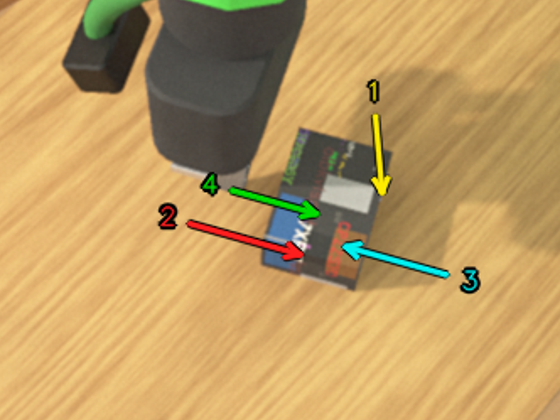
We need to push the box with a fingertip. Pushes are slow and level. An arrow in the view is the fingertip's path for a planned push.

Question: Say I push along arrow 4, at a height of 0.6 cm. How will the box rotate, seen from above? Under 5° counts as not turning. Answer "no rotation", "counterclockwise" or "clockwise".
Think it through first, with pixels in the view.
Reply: The push goes from (231, 190) to (316, 213).
In the view, it goes mostly right.
The center of mass is at (326, 208). Projected to the push's height, it's at (325, 216).
The push's line passes through the center of mass.
Pushing right, through the center of mass, slides it with almost no turn.
Answer: no rotation
